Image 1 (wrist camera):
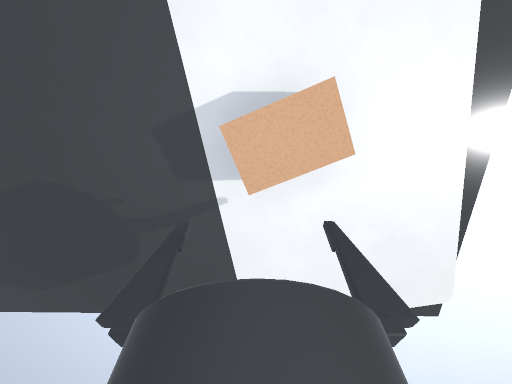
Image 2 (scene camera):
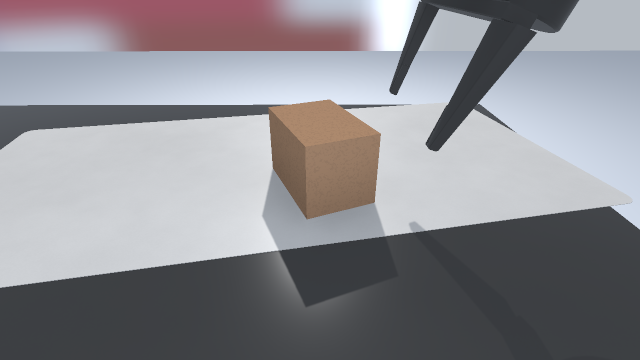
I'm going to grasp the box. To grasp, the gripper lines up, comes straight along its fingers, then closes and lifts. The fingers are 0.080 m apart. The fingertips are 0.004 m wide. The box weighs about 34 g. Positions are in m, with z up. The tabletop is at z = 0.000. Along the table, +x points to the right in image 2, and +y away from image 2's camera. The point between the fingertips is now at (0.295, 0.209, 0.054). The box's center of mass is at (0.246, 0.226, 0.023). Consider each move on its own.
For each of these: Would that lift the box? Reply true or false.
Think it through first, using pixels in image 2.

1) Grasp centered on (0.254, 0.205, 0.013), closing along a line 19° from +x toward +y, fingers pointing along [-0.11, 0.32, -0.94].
Open fingertips: (266, 195) and (391, 172)
Their height above the table: 0.013 m
Way in: clear.
The fingers overlap it by 0.035 m from their tips.
Width at the pads: 0.044 m
Once gripped, the pads press on it head-on.
Weight: about 34 g
Center of mass: (319, 153)
The pads can hold that.
Answer: true

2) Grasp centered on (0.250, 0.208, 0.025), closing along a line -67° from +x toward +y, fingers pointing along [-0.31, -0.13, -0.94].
Open fingertips: (301, 138) and (358, 196)
Their height above the table: 0.025 m
Way in: a finger hits the box at (313, 108).
Answer: false

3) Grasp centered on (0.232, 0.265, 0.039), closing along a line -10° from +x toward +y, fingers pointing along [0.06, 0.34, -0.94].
Open fingertips: (244, 106) and (355, 112)
Their height above the table: 0.039 m
Way in: clear.
The fingers overlap it by 0.008 m from their tips.
They meet a corner or a slope.
That's too steep for friction to hold.
Answer: false
